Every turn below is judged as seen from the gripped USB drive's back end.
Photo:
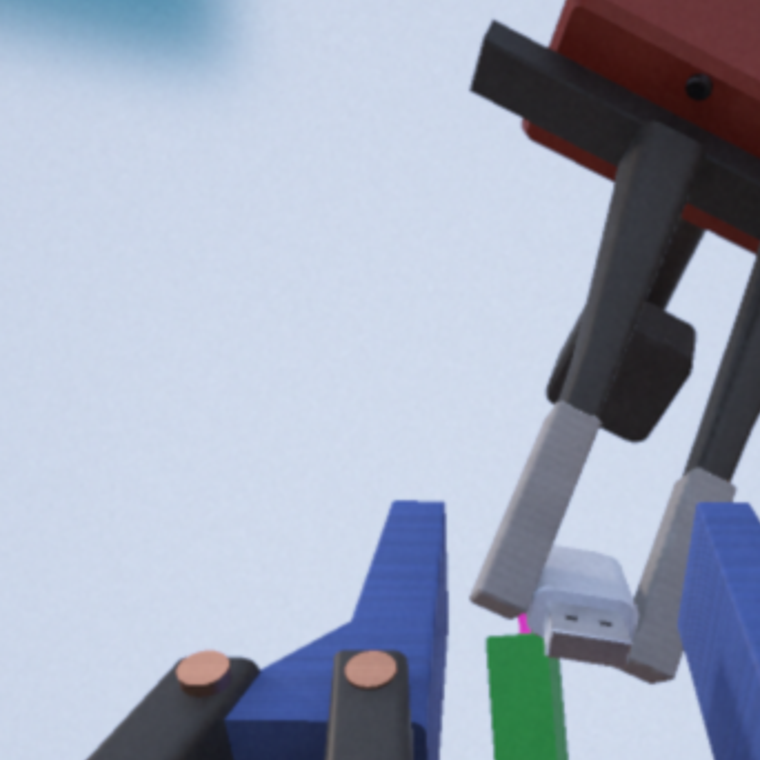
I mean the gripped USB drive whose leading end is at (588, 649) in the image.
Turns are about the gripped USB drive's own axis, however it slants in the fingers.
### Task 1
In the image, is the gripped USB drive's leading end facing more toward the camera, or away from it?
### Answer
Toward
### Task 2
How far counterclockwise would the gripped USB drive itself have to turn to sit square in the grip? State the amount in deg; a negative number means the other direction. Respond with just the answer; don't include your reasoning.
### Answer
16
